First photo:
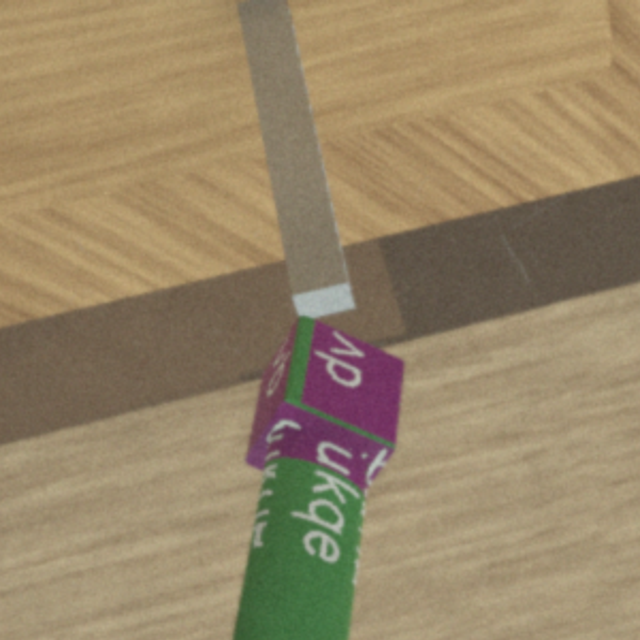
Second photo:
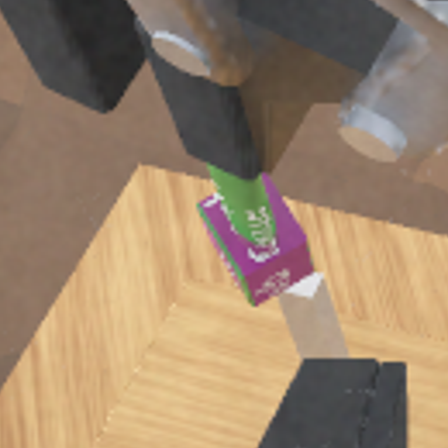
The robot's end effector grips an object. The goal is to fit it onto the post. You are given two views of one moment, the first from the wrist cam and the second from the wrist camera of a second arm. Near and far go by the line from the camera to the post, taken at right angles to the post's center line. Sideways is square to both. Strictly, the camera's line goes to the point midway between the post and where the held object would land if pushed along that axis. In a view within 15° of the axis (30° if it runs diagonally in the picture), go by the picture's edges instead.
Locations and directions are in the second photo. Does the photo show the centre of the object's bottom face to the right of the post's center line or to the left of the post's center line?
Left

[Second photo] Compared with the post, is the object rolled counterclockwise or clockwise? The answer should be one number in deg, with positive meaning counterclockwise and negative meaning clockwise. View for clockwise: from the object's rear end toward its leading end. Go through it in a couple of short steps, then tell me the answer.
Across its leading end, its midline runs from (230, 274) to (295, 237)
Matched to the post, that would run from (248, 288) to (276, 223)
So it's rolled about 38° clockwise
Answer: -38

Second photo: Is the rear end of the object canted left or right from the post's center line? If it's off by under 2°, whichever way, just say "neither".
neither

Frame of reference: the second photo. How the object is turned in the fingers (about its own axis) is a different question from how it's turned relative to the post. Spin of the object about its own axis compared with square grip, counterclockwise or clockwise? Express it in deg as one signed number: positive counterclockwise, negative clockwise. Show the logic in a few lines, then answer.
Across its leading end, its midline runs from (230, 274) to (295, 237)
Square in the fingers, that would run from (244, 286) to (280, 225)
So it's rolled about 32° clockwise
Answer: -32

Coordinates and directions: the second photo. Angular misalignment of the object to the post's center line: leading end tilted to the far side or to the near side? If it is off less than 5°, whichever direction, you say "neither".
Far side

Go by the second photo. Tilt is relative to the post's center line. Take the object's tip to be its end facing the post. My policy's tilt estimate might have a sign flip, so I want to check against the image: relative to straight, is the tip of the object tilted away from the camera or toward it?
The tip is tilted away from the camera.

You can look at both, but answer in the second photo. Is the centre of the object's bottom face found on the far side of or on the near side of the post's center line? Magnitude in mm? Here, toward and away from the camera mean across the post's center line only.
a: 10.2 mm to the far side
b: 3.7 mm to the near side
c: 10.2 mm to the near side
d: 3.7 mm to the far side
b

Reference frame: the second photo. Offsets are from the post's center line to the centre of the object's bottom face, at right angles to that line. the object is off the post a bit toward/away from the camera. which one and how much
toward, 3.7 mm
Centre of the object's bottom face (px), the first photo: (333, 368)
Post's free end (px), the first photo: (323, 302)
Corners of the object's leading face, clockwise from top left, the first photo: (301, 310), (407, 359), (363, 422), (260, 376)
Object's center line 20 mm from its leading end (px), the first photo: (310, 515)
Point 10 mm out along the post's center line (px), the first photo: (339, 376)
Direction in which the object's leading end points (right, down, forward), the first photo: [0.00, -0.70, 0.72]
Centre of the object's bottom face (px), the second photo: (263, 255)
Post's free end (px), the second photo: (298, 281)
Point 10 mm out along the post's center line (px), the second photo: (283, 238)
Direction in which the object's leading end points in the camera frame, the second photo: [-0.09, 0.36, 0.93]
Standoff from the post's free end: 12.8 mm
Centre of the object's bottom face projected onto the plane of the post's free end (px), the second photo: (283, 310)
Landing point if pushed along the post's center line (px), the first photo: (313, 270)

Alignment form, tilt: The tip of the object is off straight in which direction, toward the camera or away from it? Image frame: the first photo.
The tip is off straight by 12° away from the camera.

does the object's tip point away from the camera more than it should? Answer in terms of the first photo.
yes
